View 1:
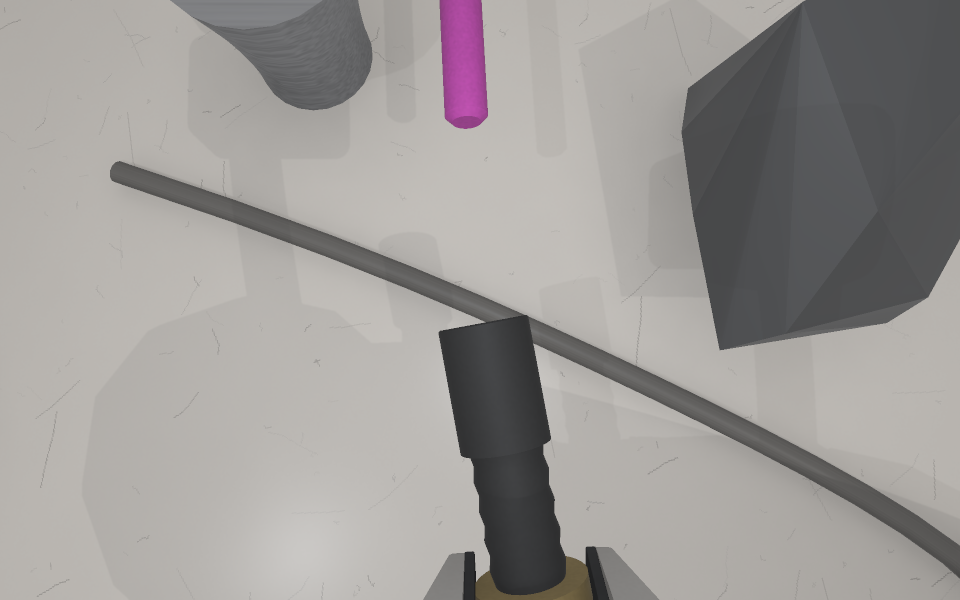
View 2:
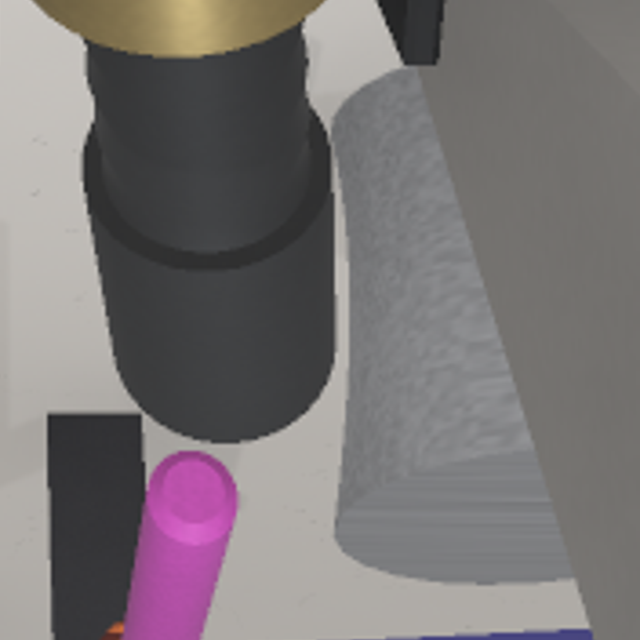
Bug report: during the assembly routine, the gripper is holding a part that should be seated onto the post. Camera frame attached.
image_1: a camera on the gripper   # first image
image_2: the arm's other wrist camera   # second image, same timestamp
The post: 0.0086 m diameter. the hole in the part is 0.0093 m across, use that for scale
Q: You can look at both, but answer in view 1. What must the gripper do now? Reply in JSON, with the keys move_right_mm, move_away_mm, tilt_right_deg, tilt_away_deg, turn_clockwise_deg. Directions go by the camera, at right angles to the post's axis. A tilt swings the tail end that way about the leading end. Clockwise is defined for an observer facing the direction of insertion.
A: {"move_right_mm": -1.1, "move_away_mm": 2.5, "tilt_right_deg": -8, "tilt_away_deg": -7, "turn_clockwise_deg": 0}
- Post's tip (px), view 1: (466, 122)
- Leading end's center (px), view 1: (482, 322)
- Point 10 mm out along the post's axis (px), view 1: (469, 170)
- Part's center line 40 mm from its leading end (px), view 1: (523, 539)
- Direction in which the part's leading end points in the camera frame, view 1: [-0.18, -0.98, 0.04]
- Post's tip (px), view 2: (193, 491)
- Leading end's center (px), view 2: (223, 338)
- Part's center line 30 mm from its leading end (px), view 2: (199, 93)
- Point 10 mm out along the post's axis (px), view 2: (202, 452)
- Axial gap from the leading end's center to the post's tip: 40 mm
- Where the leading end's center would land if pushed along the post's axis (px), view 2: (183, 519)
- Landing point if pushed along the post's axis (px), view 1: (472, 116)
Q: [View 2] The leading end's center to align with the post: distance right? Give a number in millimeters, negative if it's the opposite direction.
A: 0
